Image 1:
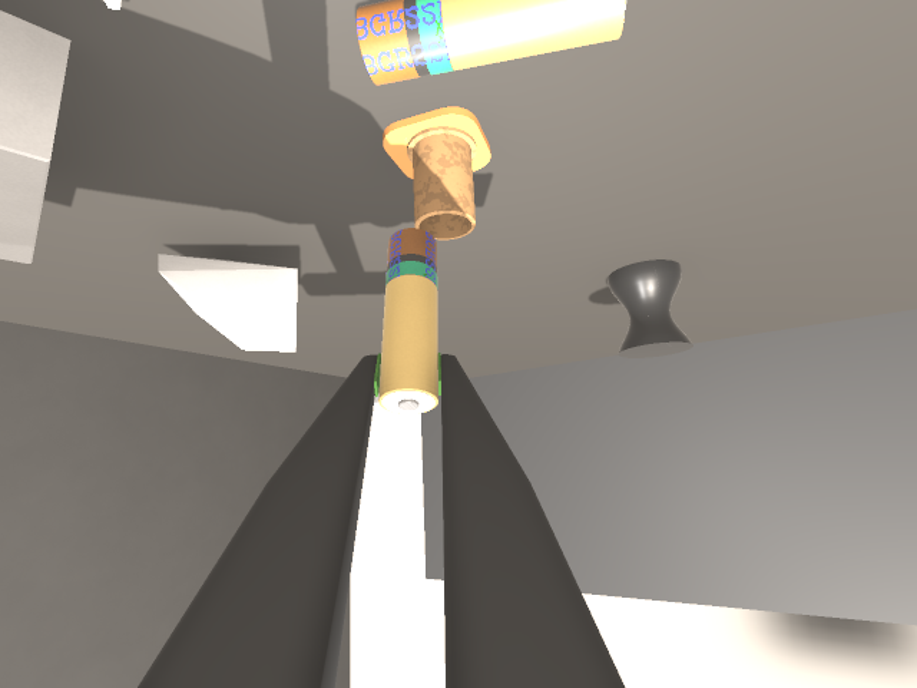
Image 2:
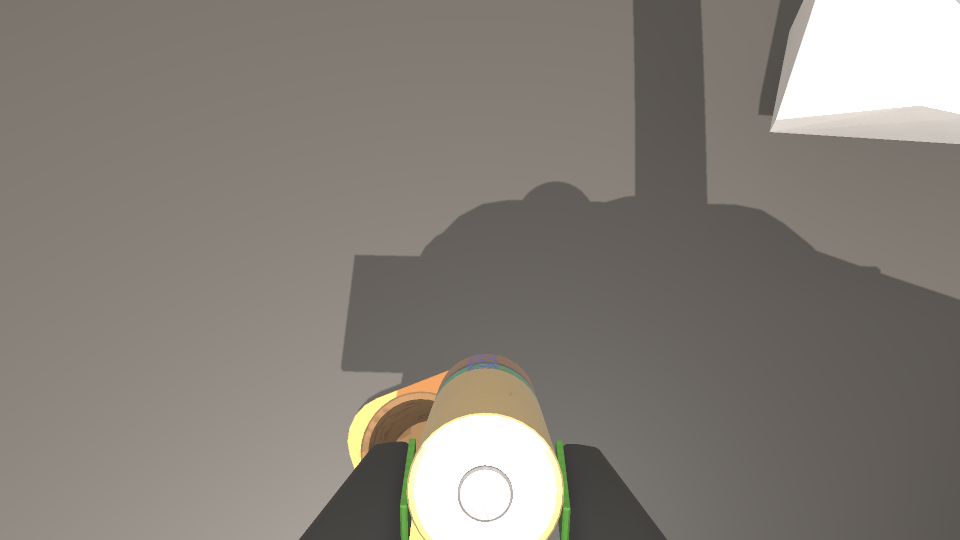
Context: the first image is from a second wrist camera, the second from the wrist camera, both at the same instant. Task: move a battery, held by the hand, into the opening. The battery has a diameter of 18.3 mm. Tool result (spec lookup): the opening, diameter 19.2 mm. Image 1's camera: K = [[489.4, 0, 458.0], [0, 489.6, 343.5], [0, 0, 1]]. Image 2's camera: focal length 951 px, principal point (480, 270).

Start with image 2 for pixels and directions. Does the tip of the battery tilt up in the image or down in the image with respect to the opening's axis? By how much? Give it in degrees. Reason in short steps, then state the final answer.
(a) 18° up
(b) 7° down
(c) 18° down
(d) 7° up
Tip at (486, 403)
50 mm back along its center line: (485, 463)
If it were straight, that would be at (475, 346)
The difference has a component of 114.6 px down in the image
At about 7.53 px/mm, that's 114.6 / 7.53 = 15.2 mm
Its back end leans asin(15.2 / 50) = 18° that way, so its tip points up in the image
So: a

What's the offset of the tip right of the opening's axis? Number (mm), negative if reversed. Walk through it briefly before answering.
Tip at (486, 403), opening at (419, 450)
Gap along the axis ≈ 2.7 mm
Pushed straight in, it lands at (486, 405)
Its miss has a component of 66.6 px right
Scale that way ≈ 5.38 px/mm
Offset = 66.6 / 5.38 = 12.4 mm
So: 12.4

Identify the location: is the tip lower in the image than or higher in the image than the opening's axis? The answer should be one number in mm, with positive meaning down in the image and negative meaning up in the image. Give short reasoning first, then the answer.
Tip at (486, 403), opening at (419, 450)
Gap along the axis ≈ 2.7 mm
Pushed straight in, it lands at (486, 405)
Its miss has a component of 45.1 px up in the image
Scale that way ≈ 5.42 px/mm
Offset = 45.1 / 5.42 = 8.3 mm
So: -8.3

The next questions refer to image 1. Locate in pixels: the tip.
(412, 244)

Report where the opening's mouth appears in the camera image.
(445, 226)

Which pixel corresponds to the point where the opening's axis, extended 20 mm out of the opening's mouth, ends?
(447, 278)

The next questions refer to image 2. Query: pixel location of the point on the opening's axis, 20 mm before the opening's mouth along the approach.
(408, 437)

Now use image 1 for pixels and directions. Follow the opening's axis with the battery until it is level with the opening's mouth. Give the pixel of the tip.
(412, 238)

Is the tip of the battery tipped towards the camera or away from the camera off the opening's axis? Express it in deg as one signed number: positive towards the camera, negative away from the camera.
-18
